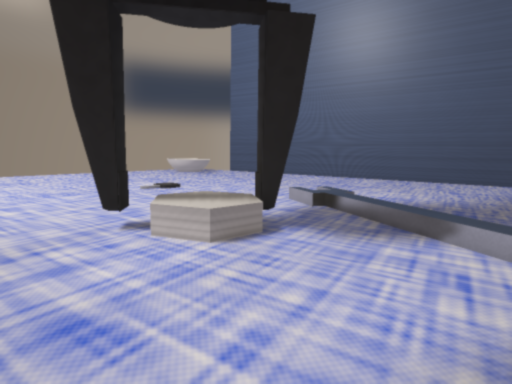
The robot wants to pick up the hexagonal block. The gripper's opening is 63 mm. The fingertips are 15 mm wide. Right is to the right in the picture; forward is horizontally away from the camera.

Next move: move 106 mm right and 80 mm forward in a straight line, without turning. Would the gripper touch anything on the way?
Yes.
